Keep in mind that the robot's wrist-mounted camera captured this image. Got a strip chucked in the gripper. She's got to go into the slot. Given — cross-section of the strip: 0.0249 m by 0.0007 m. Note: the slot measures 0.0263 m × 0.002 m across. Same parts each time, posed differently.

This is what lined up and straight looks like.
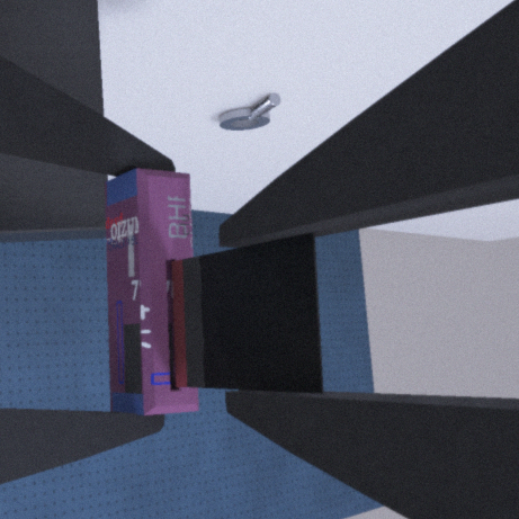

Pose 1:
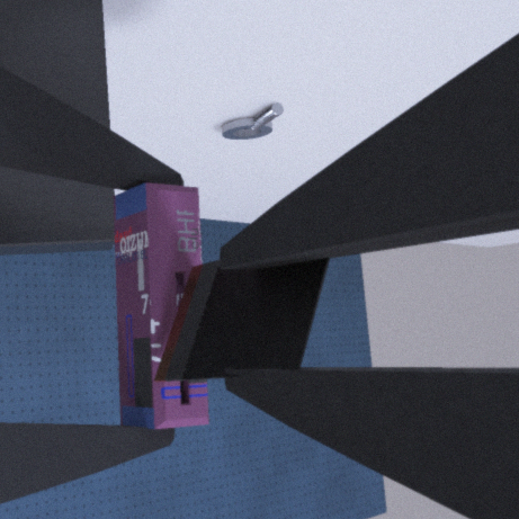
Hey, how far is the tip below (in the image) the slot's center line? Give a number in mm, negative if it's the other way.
-3
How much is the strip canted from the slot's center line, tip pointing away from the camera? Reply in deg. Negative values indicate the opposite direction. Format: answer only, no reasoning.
0
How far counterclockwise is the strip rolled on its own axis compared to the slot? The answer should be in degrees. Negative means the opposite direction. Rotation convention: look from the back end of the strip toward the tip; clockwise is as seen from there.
-25

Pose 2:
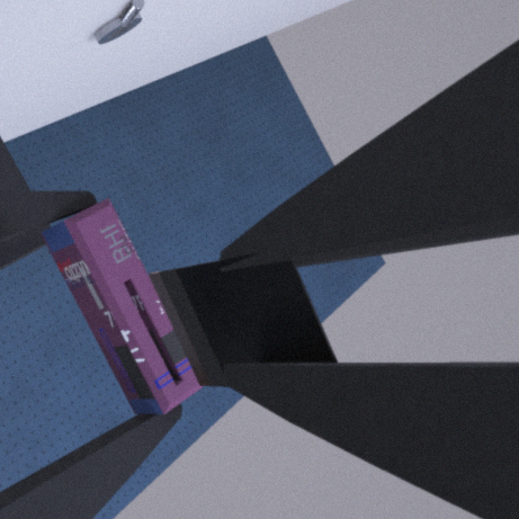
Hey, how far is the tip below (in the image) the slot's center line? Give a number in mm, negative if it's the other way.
0
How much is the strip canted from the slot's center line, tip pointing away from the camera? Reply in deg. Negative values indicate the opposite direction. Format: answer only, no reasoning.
-1
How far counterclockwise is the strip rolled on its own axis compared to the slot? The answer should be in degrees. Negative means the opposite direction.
-1

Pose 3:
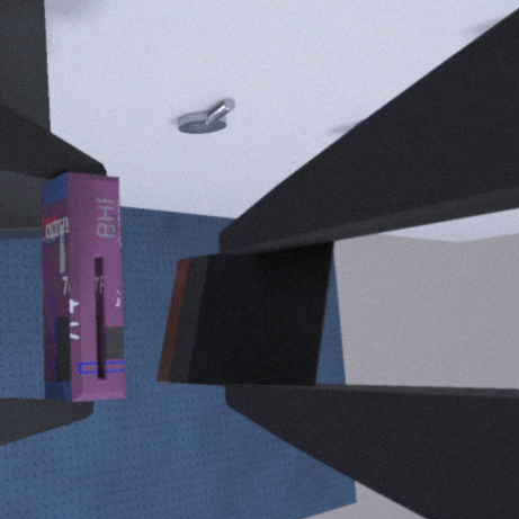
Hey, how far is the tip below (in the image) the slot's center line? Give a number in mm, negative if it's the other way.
2
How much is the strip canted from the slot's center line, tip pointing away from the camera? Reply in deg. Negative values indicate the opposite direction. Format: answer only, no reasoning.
-3
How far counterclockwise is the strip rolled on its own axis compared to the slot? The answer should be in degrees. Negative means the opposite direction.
-14

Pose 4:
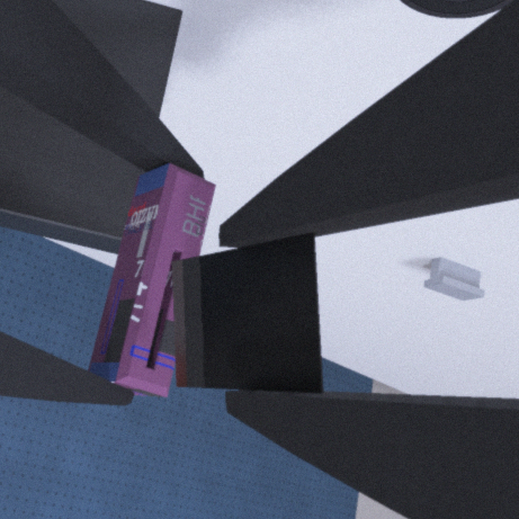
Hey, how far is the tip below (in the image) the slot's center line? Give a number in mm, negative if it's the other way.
3
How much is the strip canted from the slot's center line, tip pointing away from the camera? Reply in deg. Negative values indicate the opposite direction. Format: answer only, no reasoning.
0
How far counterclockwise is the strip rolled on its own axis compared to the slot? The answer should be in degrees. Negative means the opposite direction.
18

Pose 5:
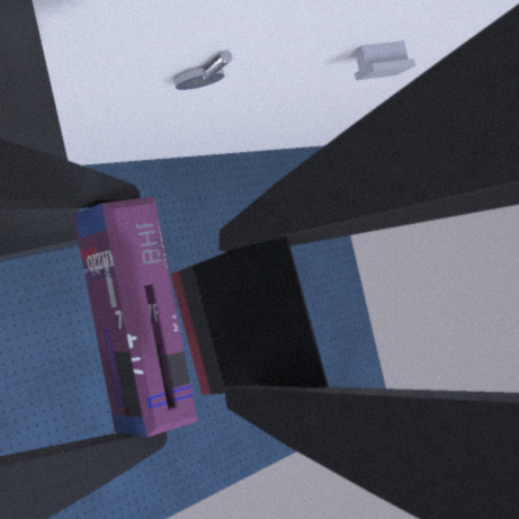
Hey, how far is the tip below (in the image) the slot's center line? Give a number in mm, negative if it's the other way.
-2
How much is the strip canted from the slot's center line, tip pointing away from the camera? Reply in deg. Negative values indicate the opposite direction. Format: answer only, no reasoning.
7
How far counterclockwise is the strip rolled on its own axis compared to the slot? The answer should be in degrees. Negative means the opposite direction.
1

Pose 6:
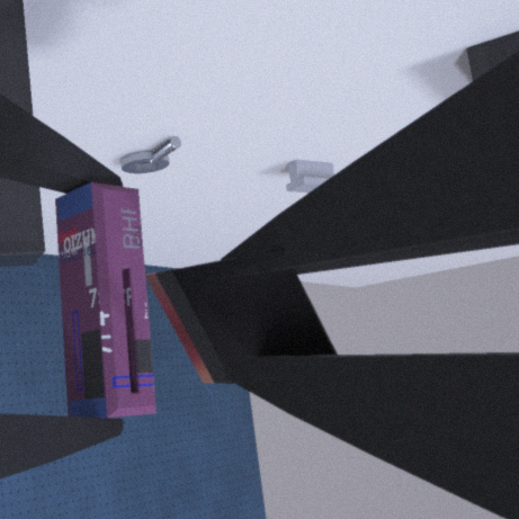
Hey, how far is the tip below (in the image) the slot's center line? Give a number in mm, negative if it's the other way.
2
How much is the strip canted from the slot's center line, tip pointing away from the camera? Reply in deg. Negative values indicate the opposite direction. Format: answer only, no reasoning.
10
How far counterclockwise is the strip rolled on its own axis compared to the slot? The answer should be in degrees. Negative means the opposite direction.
31

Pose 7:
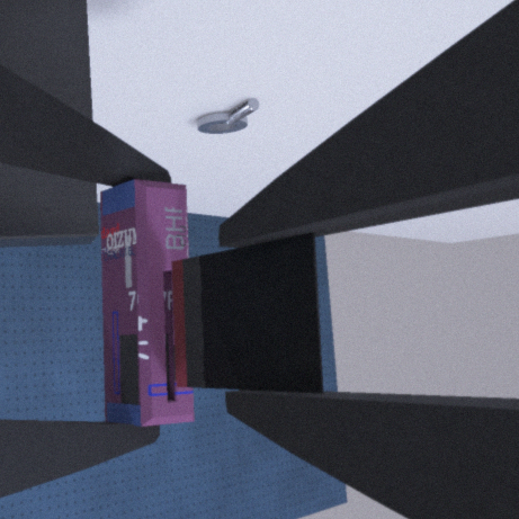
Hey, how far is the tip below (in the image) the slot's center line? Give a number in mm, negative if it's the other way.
-2
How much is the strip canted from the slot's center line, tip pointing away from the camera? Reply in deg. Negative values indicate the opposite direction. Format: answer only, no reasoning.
3
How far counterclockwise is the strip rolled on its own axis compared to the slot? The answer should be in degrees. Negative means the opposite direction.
0
